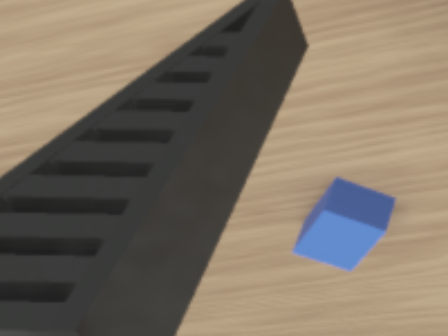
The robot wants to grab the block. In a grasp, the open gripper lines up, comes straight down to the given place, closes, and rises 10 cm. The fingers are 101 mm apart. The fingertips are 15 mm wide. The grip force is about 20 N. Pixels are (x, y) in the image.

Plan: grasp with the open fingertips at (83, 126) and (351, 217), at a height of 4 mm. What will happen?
A finger hits the block on the way in.
